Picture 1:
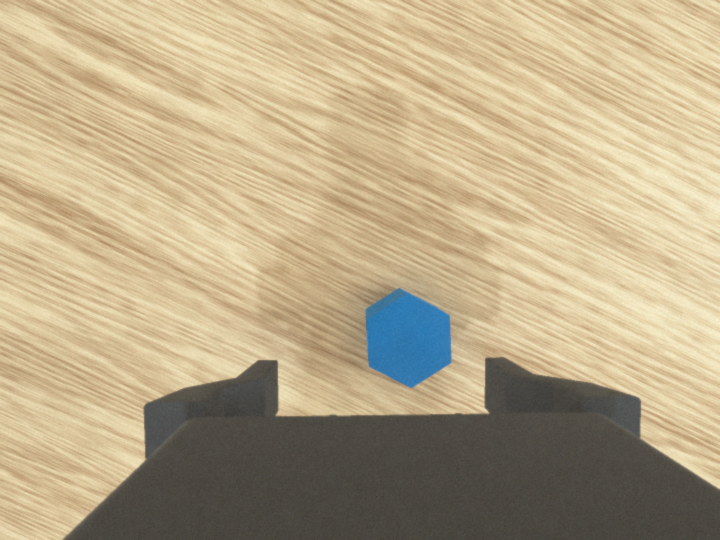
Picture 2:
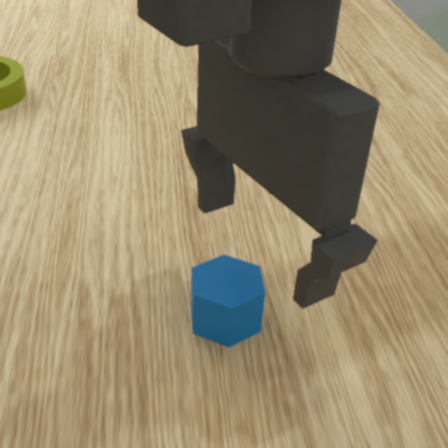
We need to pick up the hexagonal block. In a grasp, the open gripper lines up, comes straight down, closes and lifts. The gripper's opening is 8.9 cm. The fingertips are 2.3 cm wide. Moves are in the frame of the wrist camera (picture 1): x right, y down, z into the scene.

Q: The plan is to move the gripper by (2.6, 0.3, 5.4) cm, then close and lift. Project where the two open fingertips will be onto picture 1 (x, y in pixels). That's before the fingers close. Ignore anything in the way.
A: (345, 357) and (494, 356)

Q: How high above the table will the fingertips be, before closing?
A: 1.5 cm

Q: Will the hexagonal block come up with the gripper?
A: Yes

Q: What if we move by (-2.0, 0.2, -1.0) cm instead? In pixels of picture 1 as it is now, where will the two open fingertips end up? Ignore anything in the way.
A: (221, 401) and (444, 398)

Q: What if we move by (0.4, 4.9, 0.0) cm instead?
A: (288, 499) and (494, 496)

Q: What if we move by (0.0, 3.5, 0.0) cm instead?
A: (278, 466) and (484, 463)

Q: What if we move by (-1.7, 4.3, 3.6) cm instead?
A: (263, 441) and (428, 439)
